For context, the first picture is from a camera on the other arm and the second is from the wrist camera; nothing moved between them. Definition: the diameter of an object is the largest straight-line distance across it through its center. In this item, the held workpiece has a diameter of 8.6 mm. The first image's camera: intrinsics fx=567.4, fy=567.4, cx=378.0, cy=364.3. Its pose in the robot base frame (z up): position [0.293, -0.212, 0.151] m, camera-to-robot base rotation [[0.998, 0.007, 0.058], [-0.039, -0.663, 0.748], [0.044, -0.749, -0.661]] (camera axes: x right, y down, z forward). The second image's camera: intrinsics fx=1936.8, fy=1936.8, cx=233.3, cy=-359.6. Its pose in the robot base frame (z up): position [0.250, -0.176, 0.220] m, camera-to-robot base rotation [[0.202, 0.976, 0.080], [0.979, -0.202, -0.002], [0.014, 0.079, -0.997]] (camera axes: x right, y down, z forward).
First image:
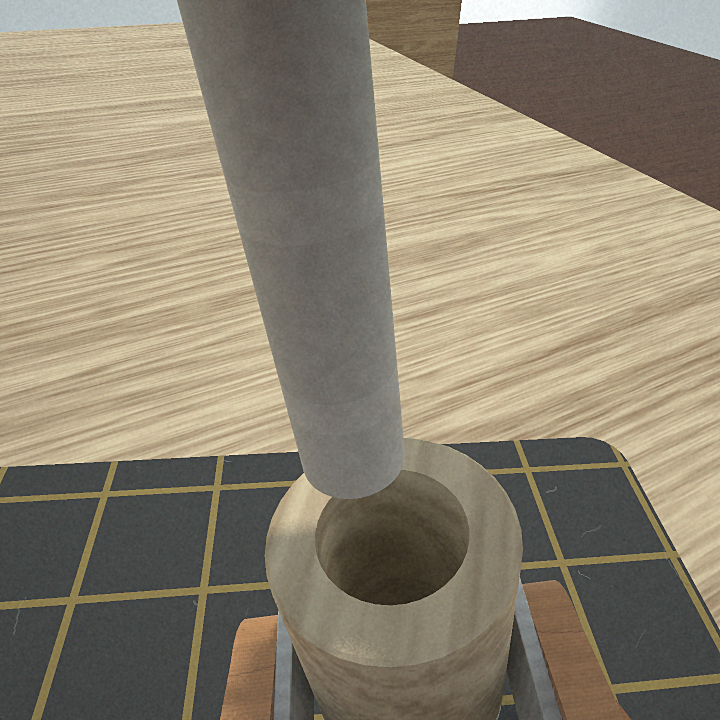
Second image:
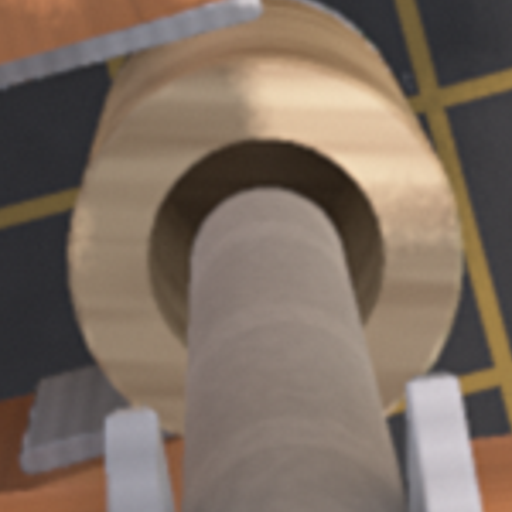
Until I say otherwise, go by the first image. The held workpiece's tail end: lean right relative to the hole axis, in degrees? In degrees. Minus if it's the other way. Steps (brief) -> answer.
Tip at [353, 456]
20 mm back along its center line: [316, 242]
If it were straight, that would be at [316, 242]
The difference has a component of 0.0 px left
At about 16.35 px/mm, that's 0.0 / 16.35 = 0.0 mm
Its tail end leans asin(0.0 / 20) = 0° that way
Final answer: 0

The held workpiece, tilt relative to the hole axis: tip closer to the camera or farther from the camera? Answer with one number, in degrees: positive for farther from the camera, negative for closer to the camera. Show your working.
Tip at [353, 456]
20 mm back along its center line: [316, 242]
If it were straight, that would be at [316, 242]
The difference has a component of 0.0 px closer to the camera
At about 7.7 px/mm, that's 0.0 / 7.7 = 0.0 mm
Its tail end leans asin(0.0 / 20) = 0° that way
Final answer: 0

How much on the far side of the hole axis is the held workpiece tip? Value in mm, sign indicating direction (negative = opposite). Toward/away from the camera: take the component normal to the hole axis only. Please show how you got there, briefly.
The first image: tip at [353, 456], hole at [391, 530]
The second image: tip at [267, 266], hole at [266, 258]
Let g be the gap along the axis, d the offset away from the first image's camera, and s the offset to the right in the first image
s ≈ -2.4 mm
In the first image it looks 6.3 mm out along the axis: 0.55 g + 0.83 d + 0.03 s = 6.3
In the second image it looks 0.0 mm across the axis (right is positive): 0.98 d + 0.19 s = 0.0
Solving: g = 10.9 mm, d = 0.5 mm
Final answer: 0.5

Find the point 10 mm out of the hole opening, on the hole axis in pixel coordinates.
[382, 463]

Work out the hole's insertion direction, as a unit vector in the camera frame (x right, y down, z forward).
[0.09, 0.76, 0.65]

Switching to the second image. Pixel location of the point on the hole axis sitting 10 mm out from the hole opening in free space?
[271, 304]

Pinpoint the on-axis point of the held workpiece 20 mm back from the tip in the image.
[279, 382]

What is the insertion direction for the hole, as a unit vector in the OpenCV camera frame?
[-0.01, 0.05, 1.00]

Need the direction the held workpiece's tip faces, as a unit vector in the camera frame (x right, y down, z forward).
[-0.01, 0.05, 1.00]

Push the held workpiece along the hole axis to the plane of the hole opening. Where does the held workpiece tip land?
[262, 219]

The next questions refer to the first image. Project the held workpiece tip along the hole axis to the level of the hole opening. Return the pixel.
[366, 530]

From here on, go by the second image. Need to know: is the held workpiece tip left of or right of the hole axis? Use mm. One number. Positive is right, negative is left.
-0.2
